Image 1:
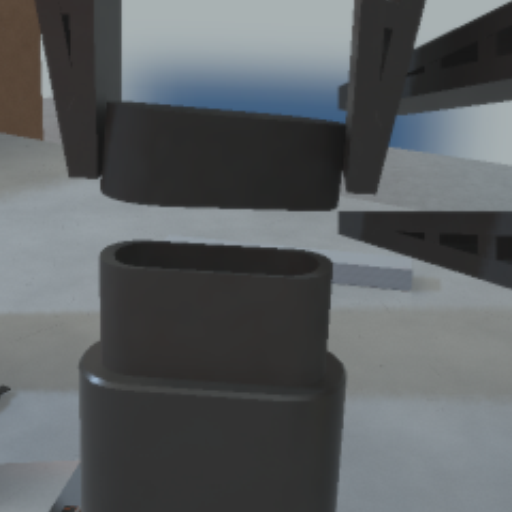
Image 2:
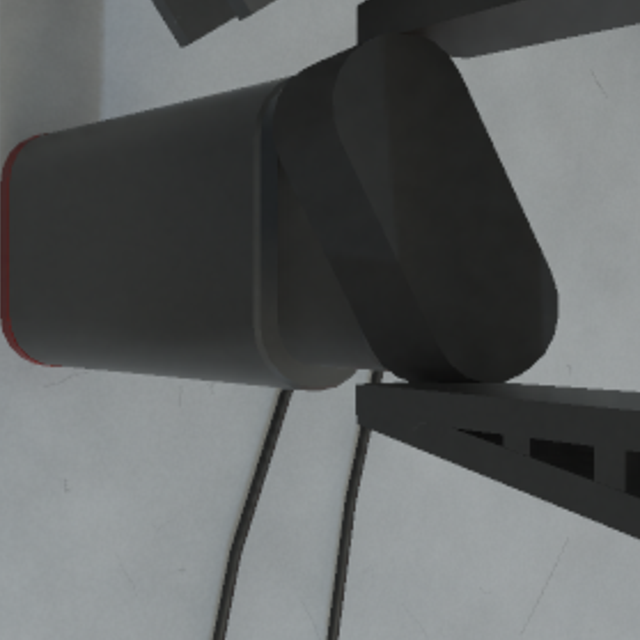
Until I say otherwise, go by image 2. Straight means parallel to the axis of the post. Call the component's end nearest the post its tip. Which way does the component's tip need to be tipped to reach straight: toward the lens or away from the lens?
Toward the lens, by 6.5°.
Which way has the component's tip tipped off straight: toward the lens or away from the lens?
Away from the lens, by 6.5°.
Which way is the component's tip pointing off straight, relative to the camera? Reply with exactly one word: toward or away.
away
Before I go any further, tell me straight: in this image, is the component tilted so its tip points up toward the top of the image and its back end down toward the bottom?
No
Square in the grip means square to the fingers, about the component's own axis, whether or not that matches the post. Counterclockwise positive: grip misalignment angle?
+27.7°
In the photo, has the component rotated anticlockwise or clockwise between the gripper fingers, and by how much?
It has rotated 27.7° anticlockwise between the fingers.
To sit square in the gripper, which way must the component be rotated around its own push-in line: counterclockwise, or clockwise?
It must be rotated clockwise, by 27.7 degrees.
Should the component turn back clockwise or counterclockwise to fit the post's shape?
clockwise
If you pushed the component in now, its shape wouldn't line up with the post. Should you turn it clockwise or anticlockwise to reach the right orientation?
Turn it clockwise.
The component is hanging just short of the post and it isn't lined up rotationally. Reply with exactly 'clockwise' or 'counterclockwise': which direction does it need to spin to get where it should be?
clockwise
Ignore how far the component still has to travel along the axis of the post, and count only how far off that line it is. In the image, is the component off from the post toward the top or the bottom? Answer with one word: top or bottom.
top
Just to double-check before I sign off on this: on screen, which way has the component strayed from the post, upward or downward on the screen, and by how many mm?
Upward, 1 mm
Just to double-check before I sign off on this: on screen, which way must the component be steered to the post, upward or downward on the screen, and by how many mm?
Downward, 1 mm
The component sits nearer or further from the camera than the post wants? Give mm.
Nearer, 9 mm.
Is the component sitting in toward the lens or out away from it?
in
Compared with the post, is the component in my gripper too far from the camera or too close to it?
It's too close to the camera.
